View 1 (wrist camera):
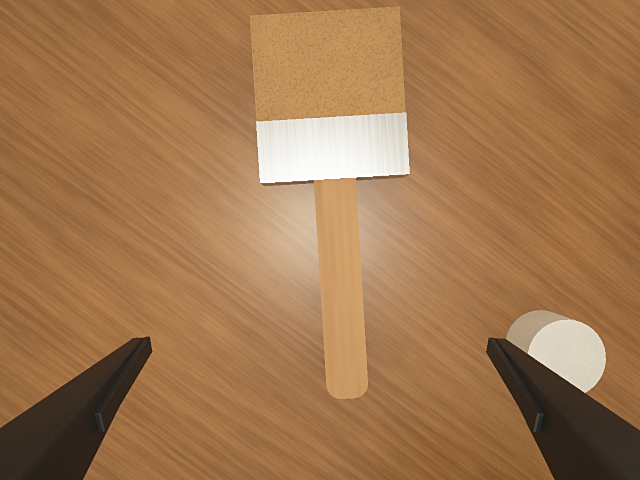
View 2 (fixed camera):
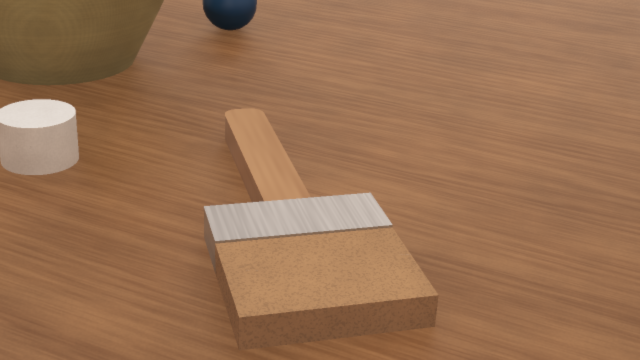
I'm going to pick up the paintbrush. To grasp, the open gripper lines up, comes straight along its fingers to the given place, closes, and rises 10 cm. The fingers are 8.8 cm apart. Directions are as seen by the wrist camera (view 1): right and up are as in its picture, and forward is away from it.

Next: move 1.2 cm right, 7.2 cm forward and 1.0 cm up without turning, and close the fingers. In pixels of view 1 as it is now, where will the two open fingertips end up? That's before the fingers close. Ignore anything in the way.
[244, 281] and [448, 281]

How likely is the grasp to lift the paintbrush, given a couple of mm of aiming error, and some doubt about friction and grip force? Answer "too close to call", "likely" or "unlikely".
too close to call
